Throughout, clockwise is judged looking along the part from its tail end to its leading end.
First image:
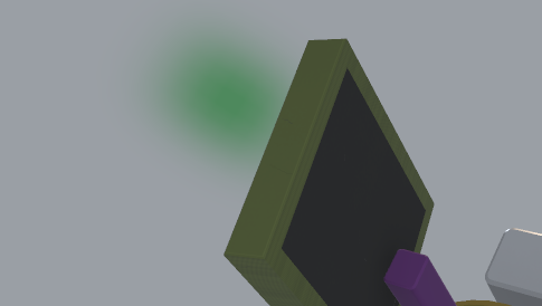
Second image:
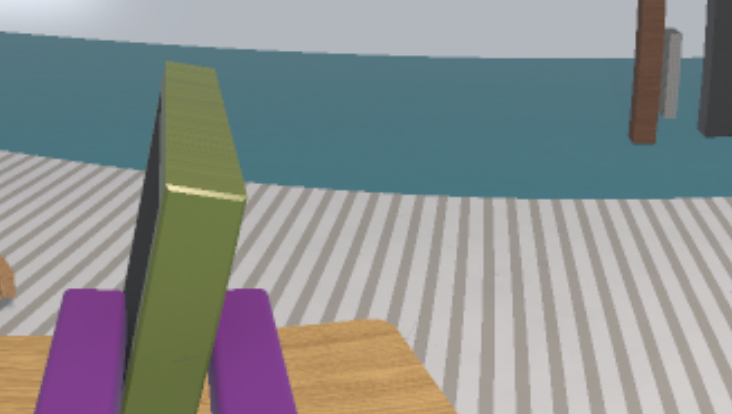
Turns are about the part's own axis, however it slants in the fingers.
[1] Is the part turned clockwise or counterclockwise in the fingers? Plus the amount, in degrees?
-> clockwise, 10°
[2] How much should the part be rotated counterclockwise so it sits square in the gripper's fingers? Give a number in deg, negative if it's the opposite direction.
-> 10
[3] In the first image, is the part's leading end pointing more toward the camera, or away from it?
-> toward
